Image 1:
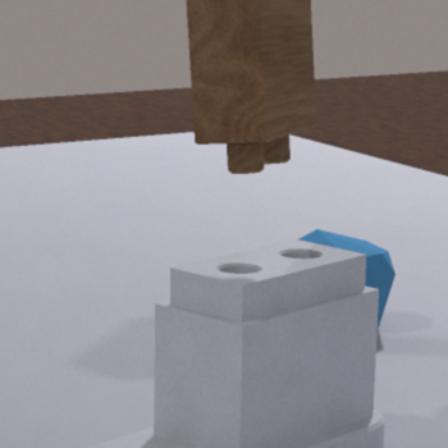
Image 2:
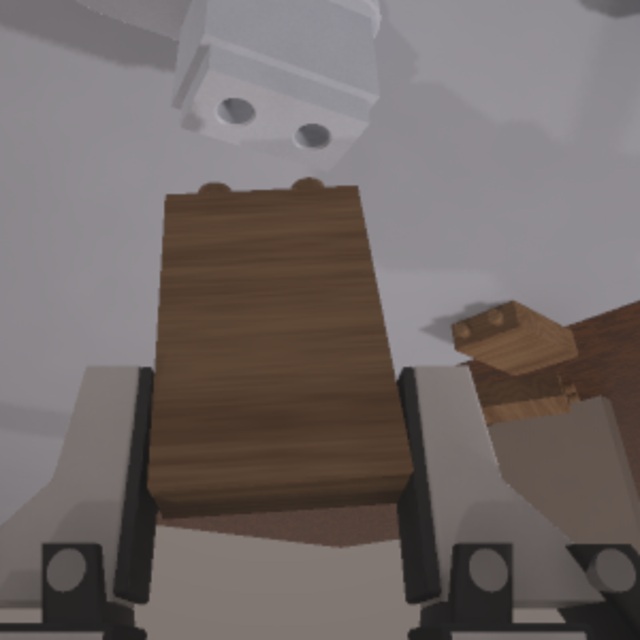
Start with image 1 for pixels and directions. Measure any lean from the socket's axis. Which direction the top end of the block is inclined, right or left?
It is inclined to the left.
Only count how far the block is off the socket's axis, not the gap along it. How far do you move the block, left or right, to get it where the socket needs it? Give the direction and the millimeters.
2 mm right
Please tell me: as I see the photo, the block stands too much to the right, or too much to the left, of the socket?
Too much to the left
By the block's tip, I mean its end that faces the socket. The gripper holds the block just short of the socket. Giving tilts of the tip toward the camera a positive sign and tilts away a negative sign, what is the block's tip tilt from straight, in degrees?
+5°
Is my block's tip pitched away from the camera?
No.
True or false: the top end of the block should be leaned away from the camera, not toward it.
False
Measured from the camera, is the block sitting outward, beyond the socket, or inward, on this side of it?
Inward
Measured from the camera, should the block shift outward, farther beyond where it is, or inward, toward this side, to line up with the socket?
Outward
